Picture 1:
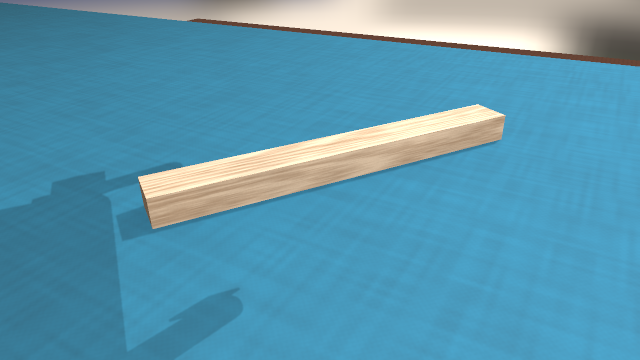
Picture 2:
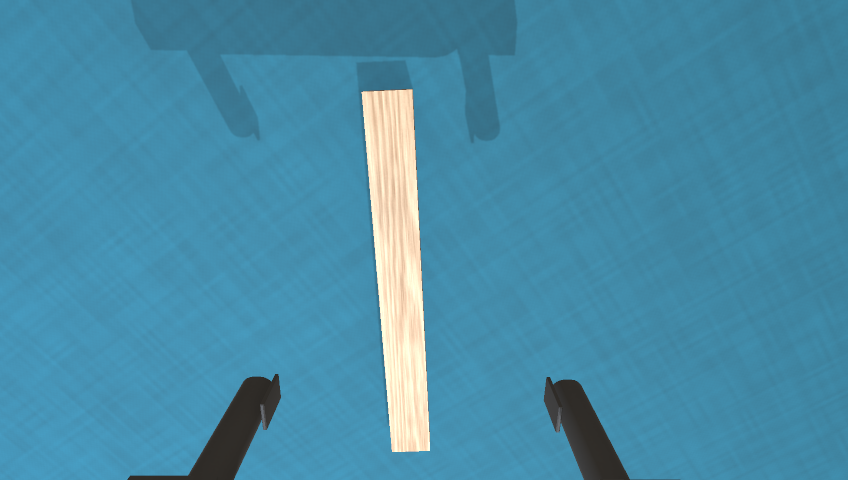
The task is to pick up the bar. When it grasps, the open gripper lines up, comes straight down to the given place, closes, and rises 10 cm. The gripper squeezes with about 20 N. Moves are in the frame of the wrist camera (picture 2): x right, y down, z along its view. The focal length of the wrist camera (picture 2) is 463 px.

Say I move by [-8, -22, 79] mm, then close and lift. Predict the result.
It's held firmly, and lifts cleanly.
